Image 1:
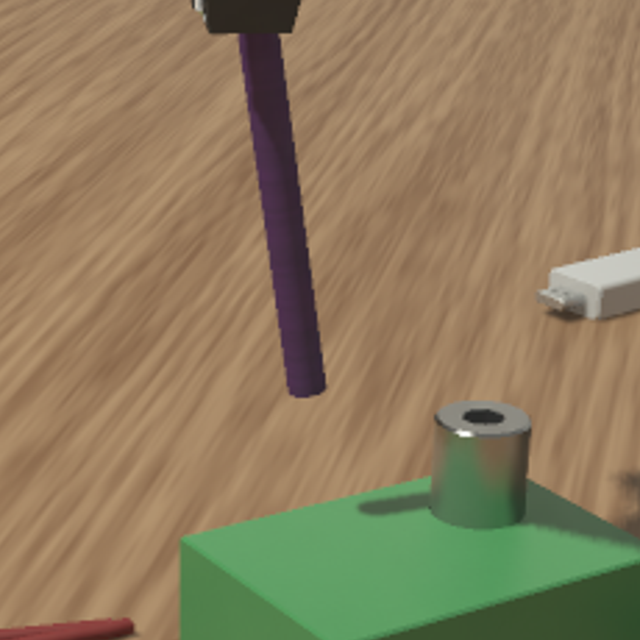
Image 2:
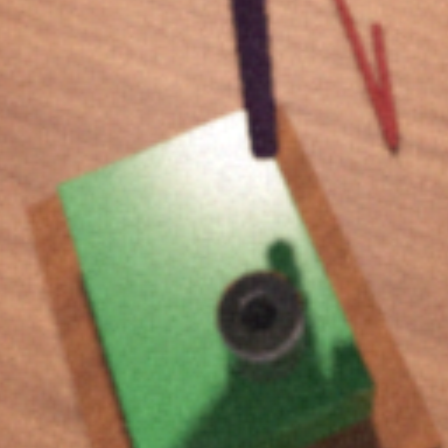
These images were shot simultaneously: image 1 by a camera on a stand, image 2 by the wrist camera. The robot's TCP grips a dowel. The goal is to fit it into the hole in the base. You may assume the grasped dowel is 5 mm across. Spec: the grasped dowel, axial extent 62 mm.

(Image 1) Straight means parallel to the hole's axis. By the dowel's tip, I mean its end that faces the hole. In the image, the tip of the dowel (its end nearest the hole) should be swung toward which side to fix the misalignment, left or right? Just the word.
left
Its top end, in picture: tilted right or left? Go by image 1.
left
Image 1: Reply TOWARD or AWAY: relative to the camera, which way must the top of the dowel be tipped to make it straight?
AWAY
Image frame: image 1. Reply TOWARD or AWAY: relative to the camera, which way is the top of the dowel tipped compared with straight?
TOWARD
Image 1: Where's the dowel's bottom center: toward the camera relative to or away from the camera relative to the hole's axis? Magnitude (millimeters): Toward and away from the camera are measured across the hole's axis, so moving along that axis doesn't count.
5 mm toward
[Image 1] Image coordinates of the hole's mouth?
[483, 416]
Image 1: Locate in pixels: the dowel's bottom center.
[307, 390]
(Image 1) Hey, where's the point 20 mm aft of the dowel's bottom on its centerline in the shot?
[286, 239]
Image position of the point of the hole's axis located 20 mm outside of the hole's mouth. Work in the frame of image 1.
[492, 268]
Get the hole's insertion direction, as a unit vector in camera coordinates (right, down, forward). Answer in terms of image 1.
[-0.03, 0.90, 0.44]
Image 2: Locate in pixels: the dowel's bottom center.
[263, 149]
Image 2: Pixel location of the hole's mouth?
[259, 312]
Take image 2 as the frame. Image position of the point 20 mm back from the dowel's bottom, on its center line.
[254, 66]
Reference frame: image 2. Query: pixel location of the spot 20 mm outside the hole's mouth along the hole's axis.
[248, 264]
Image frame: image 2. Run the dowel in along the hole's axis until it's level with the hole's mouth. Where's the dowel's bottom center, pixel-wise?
[265, 161]
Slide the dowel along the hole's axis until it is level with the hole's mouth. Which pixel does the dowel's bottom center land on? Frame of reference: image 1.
[306, 423]
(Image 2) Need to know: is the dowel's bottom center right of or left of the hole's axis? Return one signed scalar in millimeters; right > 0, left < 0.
5
